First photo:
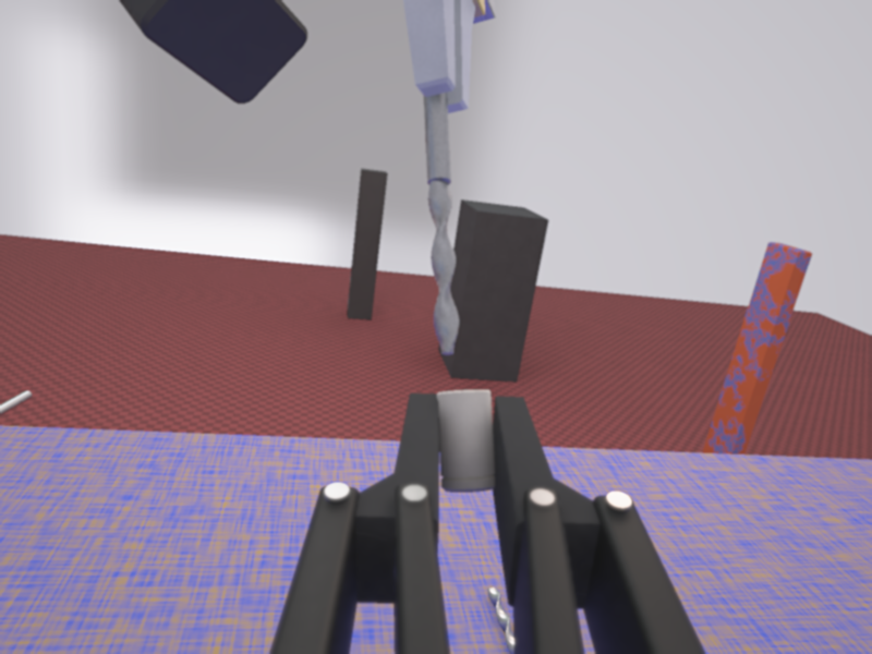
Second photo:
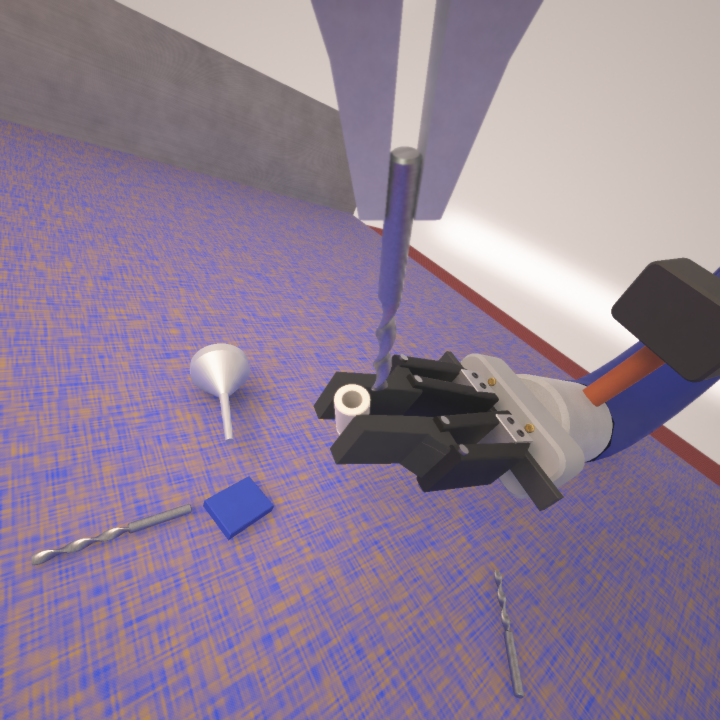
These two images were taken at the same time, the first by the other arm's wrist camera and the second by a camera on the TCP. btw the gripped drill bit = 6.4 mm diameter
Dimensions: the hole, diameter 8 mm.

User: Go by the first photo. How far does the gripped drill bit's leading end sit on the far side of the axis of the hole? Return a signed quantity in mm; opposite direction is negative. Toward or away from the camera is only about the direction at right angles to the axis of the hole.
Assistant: -9.3
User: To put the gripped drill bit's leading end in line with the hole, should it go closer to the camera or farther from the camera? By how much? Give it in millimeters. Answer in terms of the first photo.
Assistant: 9.3 mm farther
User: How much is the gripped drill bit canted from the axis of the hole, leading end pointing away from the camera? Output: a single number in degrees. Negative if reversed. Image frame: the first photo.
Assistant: 0.0
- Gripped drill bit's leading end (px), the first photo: (447, 353)
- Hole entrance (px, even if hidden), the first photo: (463, 391)
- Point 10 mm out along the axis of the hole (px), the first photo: (461, 353)
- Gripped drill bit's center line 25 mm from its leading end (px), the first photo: (443, 256)
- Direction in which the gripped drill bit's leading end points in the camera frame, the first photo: [0.05, 0.99, -0.16]
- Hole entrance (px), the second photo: (352, 399)
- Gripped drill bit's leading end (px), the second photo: (379, 387)
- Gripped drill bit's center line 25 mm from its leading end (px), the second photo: (384, 343)
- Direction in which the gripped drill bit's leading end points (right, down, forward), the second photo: [0.00, 0.59, 0.81]
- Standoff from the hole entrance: 9.3 mm
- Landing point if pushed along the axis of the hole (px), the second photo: (377, 400)
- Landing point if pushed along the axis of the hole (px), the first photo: (449, 390)
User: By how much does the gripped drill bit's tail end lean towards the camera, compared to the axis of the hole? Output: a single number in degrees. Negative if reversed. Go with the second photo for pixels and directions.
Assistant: 0.0
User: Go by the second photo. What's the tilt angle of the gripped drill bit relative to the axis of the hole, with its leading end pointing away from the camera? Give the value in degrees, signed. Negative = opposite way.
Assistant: 0.0
